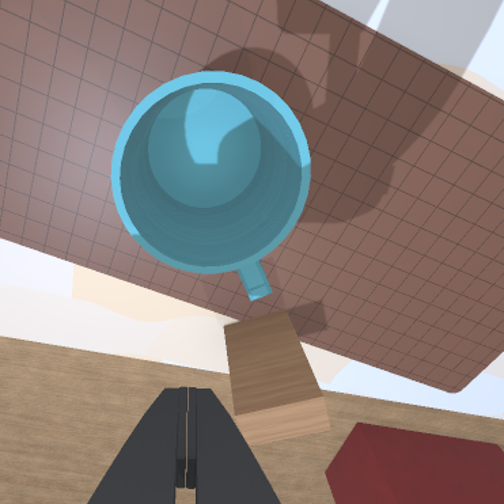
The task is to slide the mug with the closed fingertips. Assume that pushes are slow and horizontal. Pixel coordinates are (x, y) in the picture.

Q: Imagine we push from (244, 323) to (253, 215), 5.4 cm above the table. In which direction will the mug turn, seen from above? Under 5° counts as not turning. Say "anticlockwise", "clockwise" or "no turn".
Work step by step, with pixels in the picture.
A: In the picture, it goes mostly up.
The center of mass is at (210, 173). Projected to the push's height, it's at (211, 178).
The push's line passes right of the center of mass.
Pushing up, right of the center of mass, turns it counterclockwise.
Answer: anticlockwise
